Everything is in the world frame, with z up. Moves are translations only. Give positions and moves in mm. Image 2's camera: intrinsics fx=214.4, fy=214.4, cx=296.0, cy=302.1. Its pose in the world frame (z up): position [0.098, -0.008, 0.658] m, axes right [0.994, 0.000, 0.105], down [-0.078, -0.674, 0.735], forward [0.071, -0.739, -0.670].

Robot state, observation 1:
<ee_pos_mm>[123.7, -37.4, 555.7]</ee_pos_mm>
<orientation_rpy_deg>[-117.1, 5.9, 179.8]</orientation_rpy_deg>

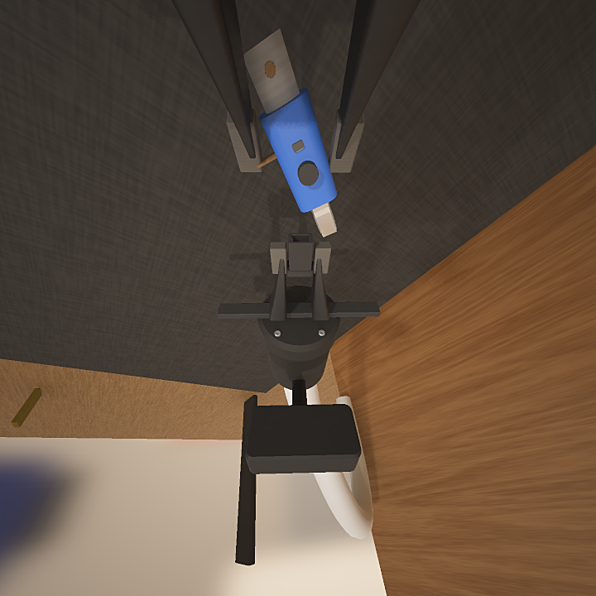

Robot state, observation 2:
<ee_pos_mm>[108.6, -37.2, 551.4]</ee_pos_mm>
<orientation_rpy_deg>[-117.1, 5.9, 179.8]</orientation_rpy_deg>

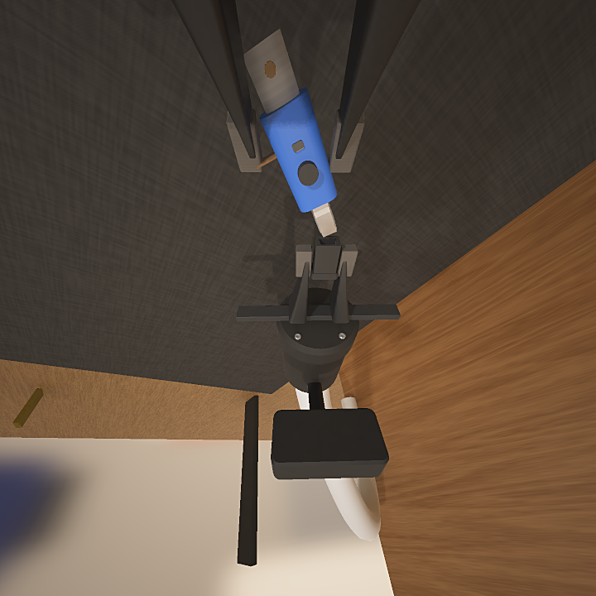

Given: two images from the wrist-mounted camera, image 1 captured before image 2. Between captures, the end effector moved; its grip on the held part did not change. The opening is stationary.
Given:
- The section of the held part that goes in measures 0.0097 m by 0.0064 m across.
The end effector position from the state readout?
[108.6, -37.2, 551.4]

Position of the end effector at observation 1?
[123.7, -37.4, 555.7]

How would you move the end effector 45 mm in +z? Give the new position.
[108.6, -37.2, 596.4]
